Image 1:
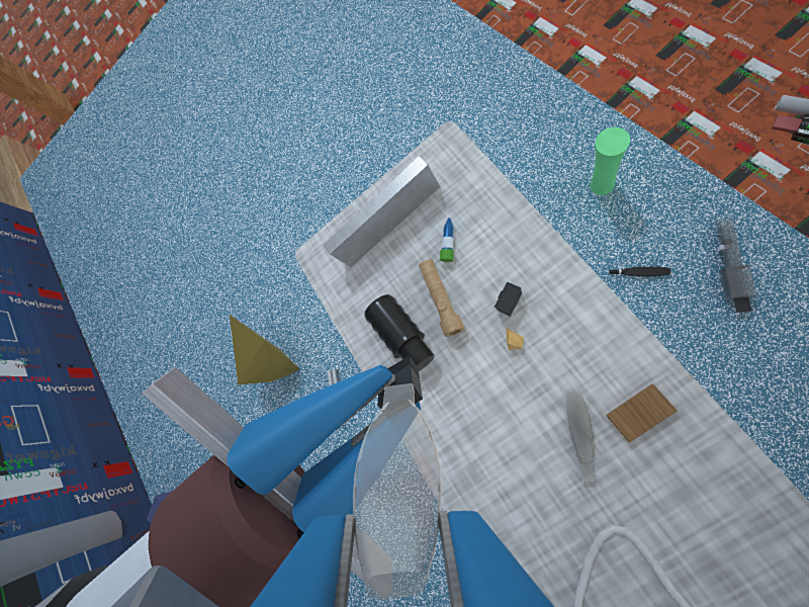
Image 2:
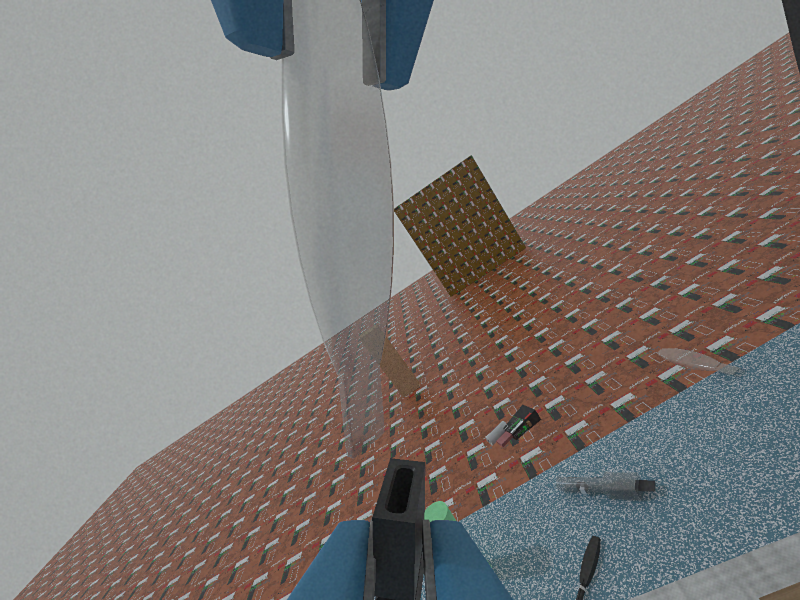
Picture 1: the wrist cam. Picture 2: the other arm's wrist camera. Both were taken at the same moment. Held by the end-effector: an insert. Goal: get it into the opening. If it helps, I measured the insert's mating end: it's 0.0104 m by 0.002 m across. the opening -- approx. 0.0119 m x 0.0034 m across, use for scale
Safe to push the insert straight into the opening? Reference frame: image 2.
Not yet. Tilt the insert's back end 3° right, pivoting on its leading end. Turn it 24° counterclockwise, as seen from its back end. Shift the insert 6.6 mm right and 5.9 mm to the near side. Then guide it straight in.
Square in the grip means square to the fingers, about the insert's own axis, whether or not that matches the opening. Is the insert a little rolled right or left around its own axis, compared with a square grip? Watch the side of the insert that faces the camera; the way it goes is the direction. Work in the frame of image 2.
Right
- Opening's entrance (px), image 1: (400, 402)
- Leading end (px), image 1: (399, 387)
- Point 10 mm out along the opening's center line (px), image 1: (400, 415)
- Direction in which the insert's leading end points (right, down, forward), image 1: [0.00, -0.20, 0.98]
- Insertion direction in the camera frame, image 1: [-0.03, -0.25, 0.97]
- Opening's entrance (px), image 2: (401, 487)
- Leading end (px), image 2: (366, 443)
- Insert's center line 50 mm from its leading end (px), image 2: (343, 181)
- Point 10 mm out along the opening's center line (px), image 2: (401, 441)
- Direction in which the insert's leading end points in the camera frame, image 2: [0.06, 0.97, 0.25]
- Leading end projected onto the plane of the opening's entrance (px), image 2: (367, 467)
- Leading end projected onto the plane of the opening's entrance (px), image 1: (399, 380)
